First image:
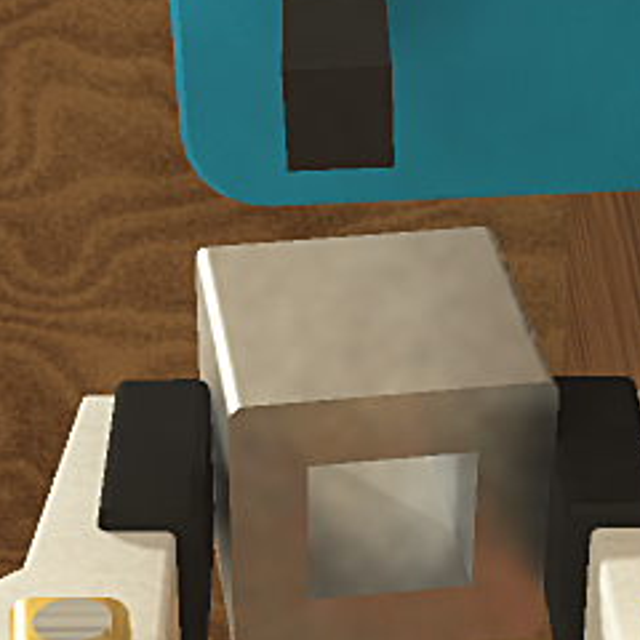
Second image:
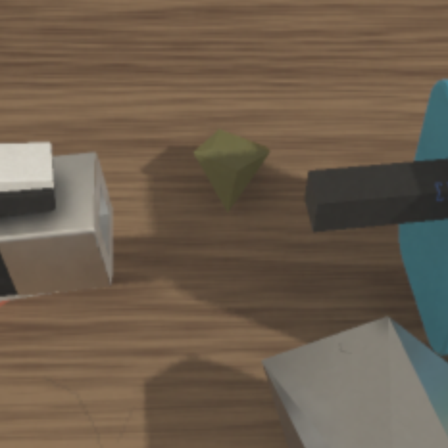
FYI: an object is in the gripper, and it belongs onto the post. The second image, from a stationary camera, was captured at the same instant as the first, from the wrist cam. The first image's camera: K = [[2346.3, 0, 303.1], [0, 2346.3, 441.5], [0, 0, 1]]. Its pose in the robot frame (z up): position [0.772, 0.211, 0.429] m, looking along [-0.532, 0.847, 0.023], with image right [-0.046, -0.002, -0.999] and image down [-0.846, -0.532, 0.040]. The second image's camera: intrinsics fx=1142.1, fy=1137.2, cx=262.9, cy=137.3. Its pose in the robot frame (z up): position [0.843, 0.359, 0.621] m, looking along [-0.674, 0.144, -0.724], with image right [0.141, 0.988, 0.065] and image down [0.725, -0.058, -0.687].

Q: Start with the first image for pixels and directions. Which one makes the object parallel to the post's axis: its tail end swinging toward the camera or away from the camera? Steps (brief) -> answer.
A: If it were straight, the object would be seen about 28° from end-on
It's seen about 35° from end-on
Its tail end leans 35 - 28 = 7° away from the camera, so its leading end points toward the camera
Answer: Toward
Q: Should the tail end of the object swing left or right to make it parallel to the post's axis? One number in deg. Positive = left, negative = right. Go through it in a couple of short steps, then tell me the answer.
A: Leading end at (345, 361)
10 mm back along its center line: (367, 440)
If it were straight, that would be at (347, 429)
The difference has a component of 19.5 px right
At about 14.37 px/mm, that's 19.5 / 14.37 = 1.4 mm
Its tail end leans asin(1.4 / 10) = 8° that way, so its leading end points left
Answer: 8
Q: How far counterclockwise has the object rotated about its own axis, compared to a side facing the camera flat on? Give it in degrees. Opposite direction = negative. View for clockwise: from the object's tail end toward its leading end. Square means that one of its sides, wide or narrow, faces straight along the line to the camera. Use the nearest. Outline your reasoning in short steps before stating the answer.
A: Across its leading end, its midline runs from (199, 372) to (489, 349)
Square to the camera, that would run from (204, 400) to (486, 321)
So it's rolled about 13° clockwise
Answer: -13
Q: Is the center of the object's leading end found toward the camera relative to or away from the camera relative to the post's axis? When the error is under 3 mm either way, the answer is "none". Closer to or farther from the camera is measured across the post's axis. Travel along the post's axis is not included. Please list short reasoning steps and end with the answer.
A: The first image: leading end at (345, 361), post at (338, 119)
The second image: leading end at (104, 219), post at (310, 201)
Let g be the gap along the axis, d the offset away from the first image's camera, and s the offset to the right in the first image
s ≈ -0.1 mm
In the first image it looks 17.5 mm out along the axis: 0.38 g + 0.92 d = 17.5
In the second image it looks 44.4 mm out along the axis: 0.98 g + 0.13 d + 0.16 s = 44.4
Solving: g = 45.3 mm, d = 0.3 mm
Answer: none
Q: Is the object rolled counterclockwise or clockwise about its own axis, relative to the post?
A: Clockwise
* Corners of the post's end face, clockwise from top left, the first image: (281, 70), (391, 65), (394, 167), (287, 171)
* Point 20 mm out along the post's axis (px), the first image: (342, 213)
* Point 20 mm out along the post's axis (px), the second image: (221, 209)
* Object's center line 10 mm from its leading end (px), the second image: (57, 224)
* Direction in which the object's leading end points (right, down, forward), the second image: [0.99, -0.10, 0.00]
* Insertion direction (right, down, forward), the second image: [0.98, -0.08, 0.17]
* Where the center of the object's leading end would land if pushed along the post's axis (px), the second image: (310, 200)
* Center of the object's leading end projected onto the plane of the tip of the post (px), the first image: (337, 121)
